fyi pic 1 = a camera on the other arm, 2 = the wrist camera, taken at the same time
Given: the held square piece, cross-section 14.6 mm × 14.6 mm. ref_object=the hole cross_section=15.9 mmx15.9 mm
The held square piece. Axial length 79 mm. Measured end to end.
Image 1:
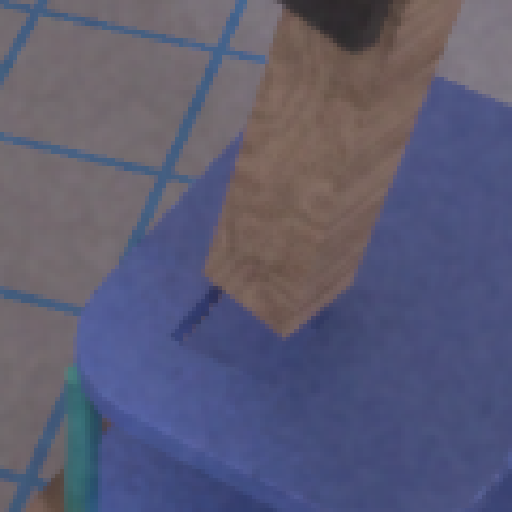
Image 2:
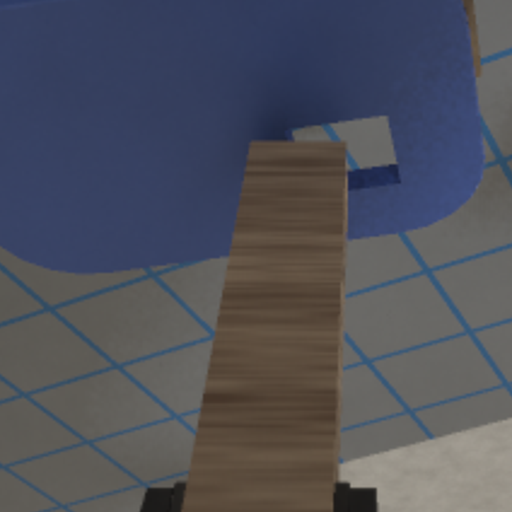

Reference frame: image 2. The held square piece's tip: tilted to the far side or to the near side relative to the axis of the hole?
Far side
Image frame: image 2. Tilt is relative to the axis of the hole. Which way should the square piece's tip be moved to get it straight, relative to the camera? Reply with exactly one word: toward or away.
toward
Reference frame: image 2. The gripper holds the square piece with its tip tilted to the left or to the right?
The tip is tilted to the right.
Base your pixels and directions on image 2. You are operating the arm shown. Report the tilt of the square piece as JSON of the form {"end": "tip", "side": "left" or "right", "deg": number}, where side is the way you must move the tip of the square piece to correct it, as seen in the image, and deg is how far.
{"end": "tip", "side": "left", "deg": 3}
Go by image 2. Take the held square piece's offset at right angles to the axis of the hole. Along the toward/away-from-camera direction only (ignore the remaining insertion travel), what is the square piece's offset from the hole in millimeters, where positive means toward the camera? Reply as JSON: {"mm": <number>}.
{"mm": -1}
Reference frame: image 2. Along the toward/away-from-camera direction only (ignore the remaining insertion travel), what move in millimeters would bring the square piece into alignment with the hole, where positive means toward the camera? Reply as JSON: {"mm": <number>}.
{"mm": 1}
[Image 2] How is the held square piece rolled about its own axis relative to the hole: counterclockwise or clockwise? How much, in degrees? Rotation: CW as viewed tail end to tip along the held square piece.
Clockwise, 9 degrees
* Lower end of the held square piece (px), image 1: (276, 281)
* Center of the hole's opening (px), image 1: (250, 325)
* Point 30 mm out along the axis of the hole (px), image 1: (268, 157)
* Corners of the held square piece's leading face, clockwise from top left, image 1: (201, 275), (269, 224), (350, 286), (284, 340)
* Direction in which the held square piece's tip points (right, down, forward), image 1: [-0.16, 0.61, 0.78]
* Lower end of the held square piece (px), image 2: (300, 176)
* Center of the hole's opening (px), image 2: (344, 157)
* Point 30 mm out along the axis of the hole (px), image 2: (348, 334)
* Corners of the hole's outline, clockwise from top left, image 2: (284, 130), (386, 115), (401, 183), (305, 196)
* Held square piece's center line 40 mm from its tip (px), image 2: (275, 412)
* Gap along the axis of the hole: 2 mm
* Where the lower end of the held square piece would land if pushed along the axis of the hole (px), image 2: (300, 164)
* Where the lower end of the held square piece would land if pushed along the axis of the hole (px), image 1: (275, 293)
